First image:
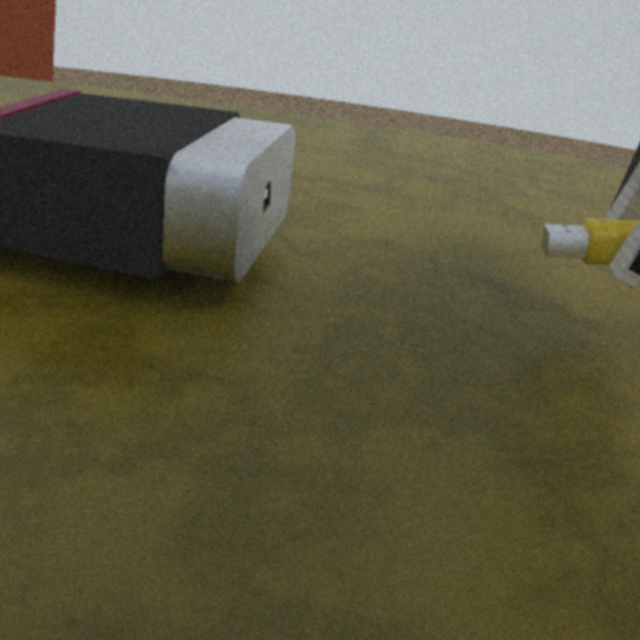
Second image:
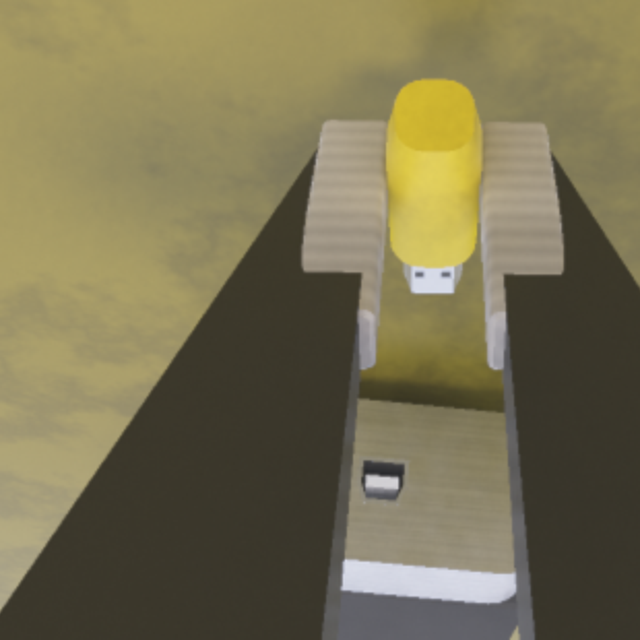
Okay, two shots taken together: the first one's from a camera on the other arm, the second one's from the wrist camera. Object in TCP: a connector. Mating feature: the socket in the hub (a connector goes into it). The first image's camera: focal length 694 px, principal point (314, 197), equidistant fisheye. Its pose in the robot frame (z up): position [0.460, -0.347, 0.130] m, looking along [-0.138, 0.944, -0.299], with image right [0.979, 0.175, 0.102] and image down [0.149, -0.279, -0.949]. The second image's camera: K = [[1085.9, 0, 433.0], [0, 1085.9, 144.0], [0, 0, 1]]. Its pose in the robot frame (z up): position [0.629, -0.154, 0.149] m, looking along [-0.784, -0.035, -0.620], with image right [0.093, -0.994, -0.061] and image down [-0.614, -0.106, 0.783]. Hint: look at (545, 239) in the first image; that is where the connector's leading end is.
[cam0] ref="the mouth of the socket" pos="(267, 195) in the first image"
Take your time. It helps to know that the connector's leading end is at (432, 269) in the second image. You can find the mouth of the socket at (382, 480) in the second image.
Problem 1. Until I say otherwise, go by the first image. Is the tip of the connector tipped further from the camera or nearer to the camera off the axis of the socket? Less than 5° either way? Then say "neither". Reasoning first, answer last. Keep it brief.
If it were straight, the connector would be seen about 101° from end-on
It's seen about 104° from end-on
Its tail end leans 104 - 101 = 3° further from the camera, so its tip points nearer to the camera
So: neither
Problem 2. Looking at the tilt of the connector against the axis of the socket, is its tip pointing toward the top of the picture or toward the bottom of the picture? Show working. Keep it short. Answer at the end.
Tip at (545, 239)
20 mm back along its center line: (610, 242)
If it were straight, that would be at (611, 249)
The difference has a component of 7.2 px toward the top of the picture
At about 3.5 px/mm, that's 7.2 / 3.5 = 2.1 mm
Its tail end leans asin(2.1 / 20) = 6° that way, so its tip points toward the bottom of the picture
So: down
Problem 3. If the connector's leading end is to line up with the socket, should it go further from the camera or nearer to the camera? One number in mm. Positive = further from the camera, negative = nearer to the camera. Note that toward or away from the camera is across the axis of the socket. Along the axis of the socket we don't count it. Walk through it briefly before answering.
The first image: tip at (545, 239), socket at (267, 195)
The second image: tip at (432, 269), socket at (382, 480)
Let g be the gap along the axis, d the offset away from the first image's camera, and s the offset downward in the first image
s ≈ 0.4 mm
In the first image it looks 78.6 mm out along the axis: 0.98 g + 0.2 d = 78.6
In the second image it looks 2.5 mm across the axis (right is positive): -0.97 d + 0.26 s = 2.5
Solving: g = 80.7 mm, d = -2.5 mm
So: 2.5
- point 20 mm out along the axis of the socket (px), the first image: (334, 206)
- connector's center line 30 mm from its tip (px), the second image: (434, 151)
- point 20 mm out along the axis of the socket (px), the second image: (388, 440)
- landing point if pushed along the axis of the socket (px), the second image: (395, 484)
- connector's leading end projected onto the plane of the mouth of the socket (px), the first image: (265, 196)
